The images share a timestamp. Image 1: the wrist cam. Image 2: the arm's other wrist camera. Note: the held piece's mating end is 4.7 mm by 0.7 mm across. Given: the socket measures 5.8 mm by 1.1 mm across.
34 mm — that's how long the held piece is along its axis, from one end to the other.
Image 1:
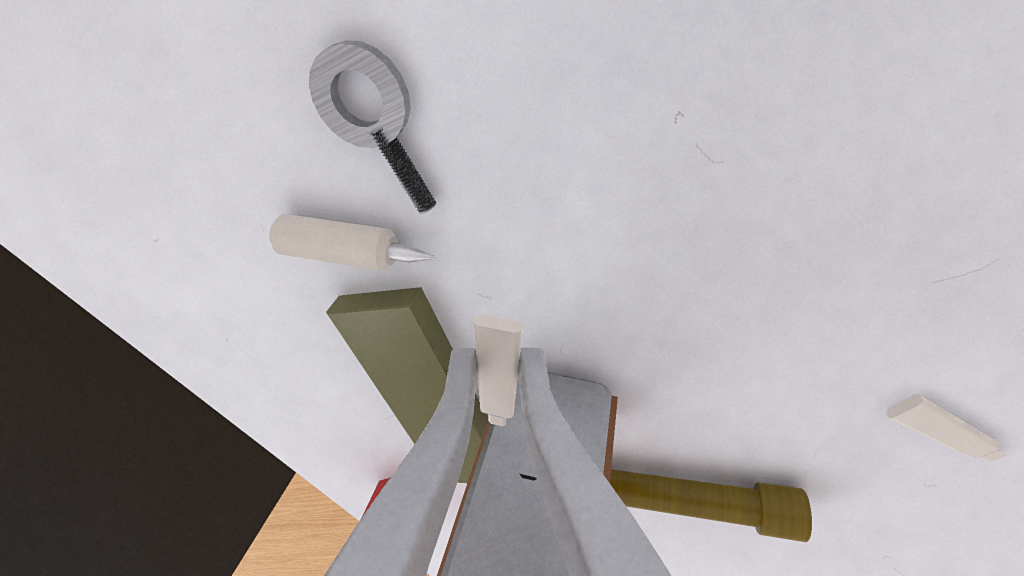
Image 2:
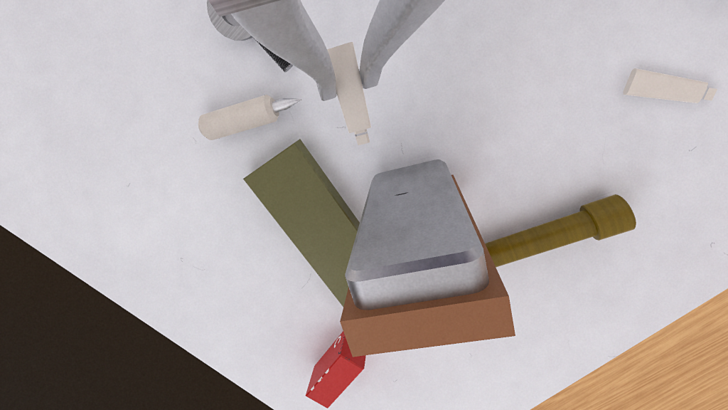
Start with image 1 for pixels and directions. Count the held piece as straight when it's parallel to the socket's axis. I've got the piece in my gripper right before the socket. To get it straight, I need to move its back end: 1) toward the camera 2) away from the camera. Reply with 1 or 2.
1

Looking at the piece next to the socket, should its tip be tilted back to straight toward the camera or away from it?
Its tip should be tilted back away from the camera.

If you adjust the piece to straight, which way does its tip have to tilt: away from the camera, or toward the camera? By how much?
Away from the camera, 3 degrees

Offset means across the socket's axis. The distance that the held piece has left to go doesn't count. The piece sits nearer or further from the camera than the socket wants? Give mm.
Further, 2.0 mm.

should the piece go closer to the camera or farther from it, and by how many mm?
closer to the camera, 2.0 mm

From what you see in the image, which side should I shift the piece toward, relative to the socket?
The right

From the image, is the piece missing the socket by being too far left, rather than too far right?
Yes

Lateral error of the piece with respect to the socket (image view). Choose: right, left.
Left
